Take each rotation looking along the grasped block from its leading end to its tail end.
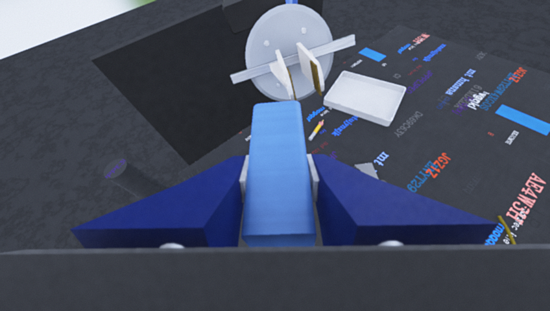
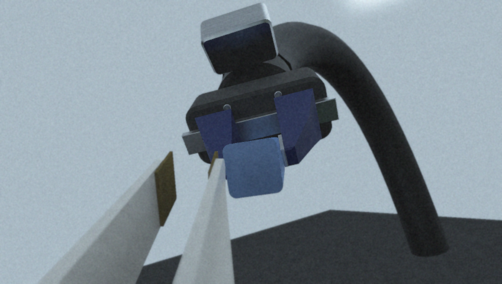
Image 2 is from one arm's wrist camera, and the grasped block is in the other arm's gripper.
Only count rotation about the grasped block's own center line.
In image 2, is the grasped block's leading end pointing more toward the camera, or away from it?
Toward
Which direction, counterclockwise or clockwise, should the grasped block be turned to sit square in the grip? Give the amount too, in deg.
Counterclockwise, 4 degrees
